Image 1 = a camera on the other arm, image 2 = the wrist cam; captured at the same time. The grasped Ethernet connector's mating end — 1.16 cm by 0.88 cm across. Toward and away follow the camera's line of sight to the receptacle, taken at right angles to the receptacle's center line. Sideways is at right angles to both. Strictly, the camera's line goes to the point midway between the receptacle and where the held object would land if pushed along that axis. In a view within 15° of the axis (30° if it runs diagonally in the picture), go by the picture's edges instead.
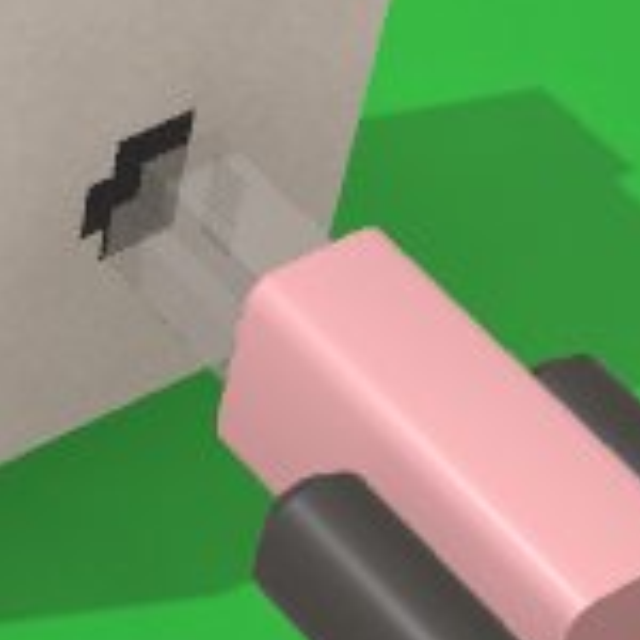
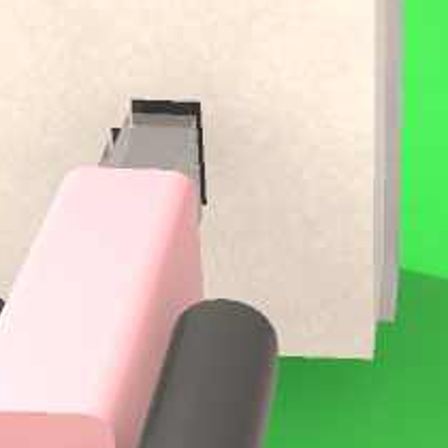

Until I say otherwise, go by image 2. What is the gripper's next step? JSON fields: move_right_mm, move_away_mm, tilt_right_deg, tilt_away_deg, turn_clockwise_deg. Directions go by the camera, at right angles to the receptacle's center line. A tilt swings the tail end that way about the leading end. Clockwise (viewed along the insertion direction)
{"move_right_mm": -0.1, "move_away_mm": 0.1, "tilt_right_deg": 0, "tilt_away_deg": 0, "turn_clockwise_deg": 0}
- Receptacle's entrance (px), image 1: (146, 185)
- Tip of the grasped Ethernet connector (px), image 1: (167, 204)
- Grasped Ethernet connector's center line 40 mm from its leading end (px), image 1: (522, 561)
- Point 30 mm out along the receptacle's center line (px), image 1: (401, 444)
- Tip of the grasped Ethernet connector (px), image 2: (166, 164)
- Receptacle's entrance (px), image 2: (169, 153)
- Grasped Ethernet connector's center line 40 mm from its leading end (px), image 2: (73, 418)
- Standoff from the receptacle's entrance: 2.5 mm
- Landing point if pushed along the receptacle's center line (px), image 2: (170, 152)
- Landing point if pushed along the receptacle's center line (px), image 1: (147, 184)

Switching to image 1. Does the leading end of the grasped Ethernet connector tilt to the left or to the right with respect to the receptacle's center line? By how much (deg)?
0 degrees
